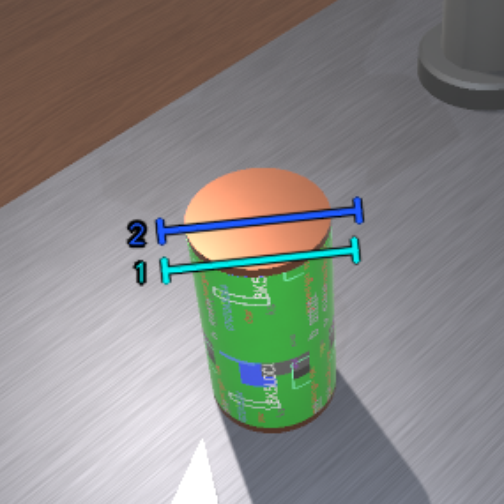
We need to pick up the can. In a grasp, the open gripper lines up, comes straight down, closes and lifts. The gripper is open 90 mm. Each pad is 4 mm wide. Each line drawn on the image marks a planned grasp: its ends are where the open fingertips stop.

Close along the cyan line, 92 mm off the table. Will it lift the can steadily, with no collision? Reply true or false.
true
